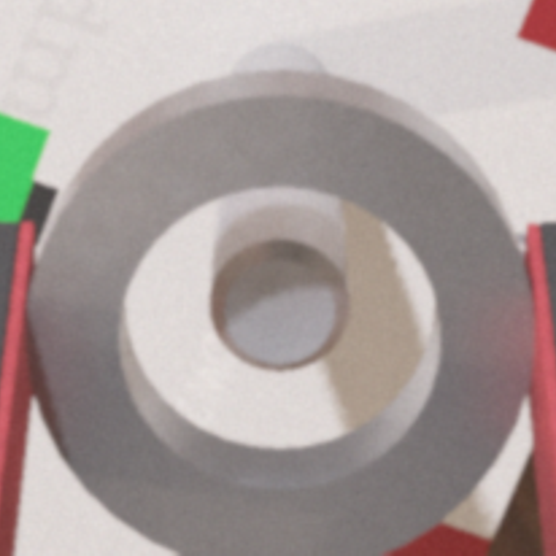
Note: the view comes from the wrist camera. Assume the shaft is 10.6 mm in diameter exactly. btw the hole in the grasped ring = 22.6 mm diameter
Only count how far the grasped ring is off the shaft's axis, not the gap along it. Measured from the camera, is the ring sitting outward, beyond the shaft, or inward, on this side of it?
Inward
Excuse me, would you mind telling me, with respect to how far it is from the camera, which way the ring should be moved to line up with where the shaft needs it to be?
Farther from the camera
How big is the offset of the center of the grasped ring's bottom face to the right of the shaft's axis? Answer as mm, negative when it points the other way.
0.0
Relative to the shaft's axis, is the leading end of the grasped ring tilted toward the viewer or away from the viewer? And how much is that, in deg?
0 degrees
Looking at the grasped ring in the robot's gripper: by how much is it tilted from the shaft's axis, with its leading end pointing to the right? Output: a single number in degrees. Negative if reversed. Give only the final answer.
0
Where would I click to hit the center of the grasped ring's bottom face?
(280, 304)
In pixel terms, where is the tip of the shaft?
(279, 312)
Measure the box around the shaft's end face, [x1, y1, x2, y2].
[224, 259, 334, 363]
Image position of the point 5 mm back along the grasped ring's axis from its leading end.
(280, 331)
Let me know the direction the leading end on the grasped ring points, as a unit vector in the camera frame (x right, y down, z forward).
[0.00, -0.19, 0.98]
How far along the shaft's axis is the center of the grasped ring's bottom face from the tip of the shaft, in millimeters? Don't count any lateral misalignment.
3.2 mm
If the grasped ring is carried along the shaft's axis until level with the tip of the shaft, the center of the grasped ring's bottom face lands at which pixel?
(280, 286)
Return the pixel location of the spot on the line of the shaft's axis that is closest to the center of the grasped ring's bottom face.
(279, 329)
